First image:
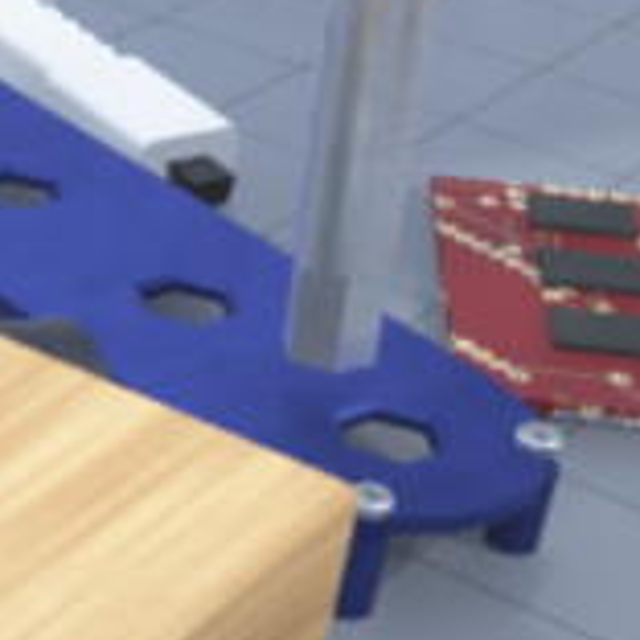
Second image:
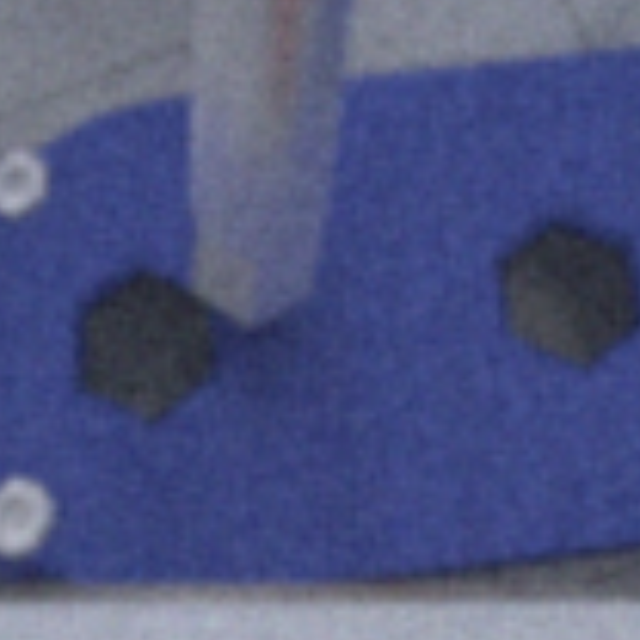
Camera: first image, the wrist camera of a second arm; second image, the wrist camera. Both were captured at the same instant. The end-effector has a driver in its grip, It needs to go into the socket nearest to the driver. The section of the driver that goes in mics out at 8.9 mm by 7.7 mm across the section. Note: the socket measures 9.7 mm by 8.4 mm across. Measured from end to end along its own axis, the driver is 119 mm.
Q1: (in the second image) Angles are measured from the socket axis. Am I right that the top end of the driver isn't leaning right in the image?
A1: No
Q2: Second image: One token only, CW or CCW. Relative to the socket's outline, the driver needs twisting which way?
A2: CCW
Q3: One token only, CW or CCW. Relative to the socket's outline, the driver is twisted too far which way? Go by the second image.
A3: CW
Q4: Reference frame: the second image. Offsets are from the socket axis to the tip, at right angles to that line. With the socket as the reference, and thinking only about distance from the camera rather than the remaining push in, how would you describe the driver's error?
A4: Further from the camera than the target
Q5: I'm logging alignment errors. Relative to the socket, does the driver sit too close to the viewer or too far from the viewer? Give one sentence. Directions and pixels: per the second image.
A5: It sits too far from the viewer.
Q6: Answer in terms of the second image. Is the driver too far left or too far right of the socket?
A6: right
